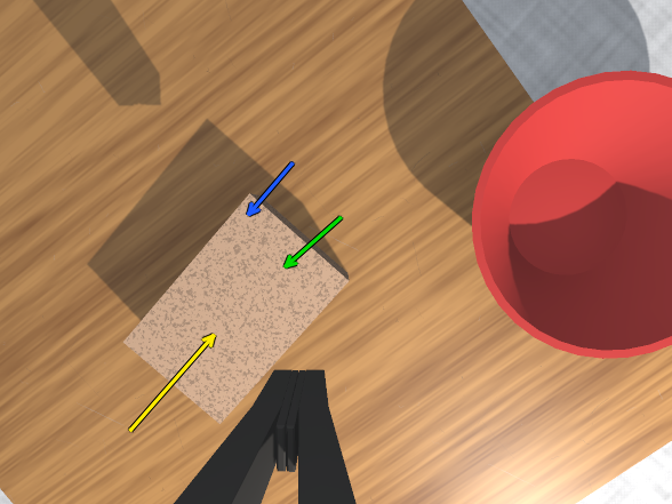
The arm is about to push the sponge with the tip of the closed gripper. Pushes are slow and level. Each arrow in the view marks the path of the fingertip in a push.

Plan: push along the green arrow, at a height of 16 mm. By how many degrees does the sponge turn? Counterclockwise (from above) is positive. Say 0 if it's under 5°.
0
